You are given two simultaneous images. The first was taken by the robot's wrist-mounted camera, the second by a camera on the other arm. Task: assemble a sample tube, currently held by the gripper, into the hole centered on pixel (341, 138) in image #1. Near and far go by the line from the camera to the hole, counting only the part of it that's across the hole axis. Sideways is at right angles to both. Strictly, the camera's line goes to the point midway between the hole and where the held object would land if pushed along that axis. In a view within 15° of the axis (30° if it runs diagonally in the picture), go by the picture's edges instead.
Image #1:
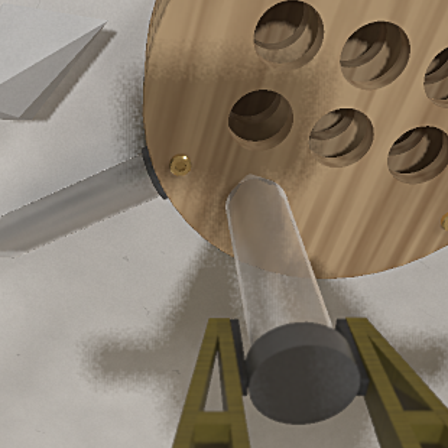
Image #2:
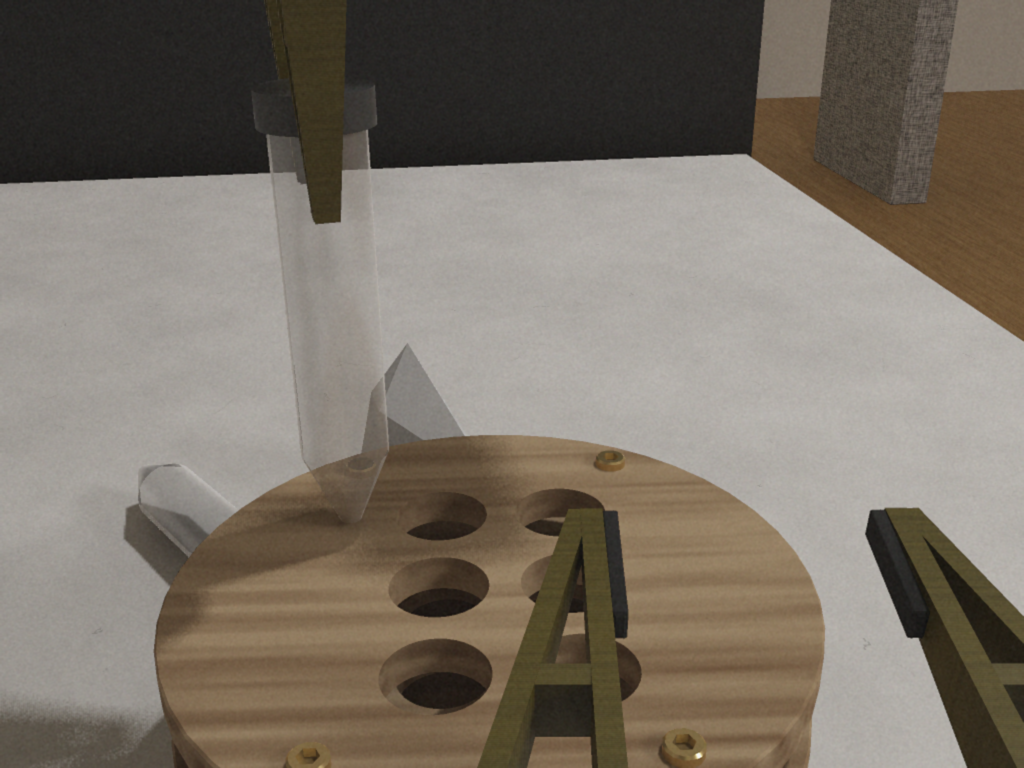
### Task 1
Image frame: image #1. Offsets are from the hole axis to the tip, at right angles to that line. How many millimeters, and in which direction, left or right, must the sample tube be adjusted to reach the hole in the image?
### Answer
26.8 mm, right

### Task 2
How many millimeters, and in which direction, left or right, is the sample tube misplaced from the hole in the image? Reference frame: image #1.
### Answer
26.8 mm, left
